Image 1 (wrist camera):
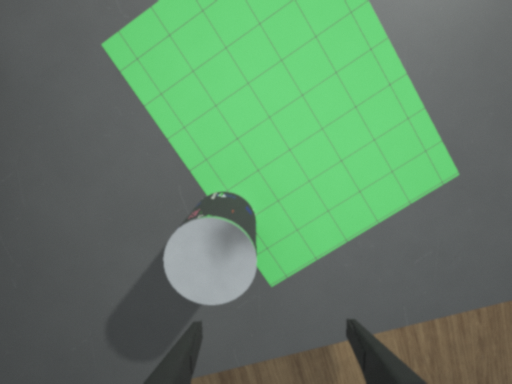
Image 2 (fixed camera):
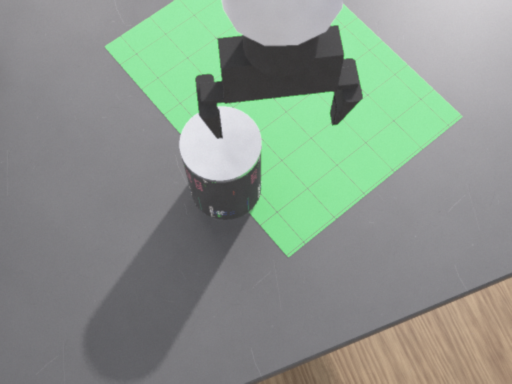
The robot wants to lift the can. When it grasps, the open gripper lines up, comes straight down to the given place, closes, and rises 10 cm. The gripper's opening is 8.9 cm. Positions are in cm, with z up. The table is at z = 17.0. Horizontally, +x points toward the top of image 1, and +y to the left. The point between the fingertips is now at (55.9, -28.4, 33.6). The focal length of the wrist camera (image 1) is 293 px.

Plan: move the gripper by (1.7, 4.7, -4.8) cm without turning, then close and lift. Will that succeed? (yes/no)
no

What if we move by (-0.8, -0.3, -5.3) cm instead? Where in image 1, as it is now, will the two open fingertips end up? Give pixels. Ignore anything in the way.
(218, 294) and (329, 292)

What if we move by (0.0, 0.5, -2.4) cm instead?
(200, 306) and (327, 304)

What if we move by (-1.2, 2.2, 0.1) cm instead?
(167, 347) and (310, 345)

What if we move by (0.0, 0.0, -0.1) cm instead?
(202, 328) and (346, 326)
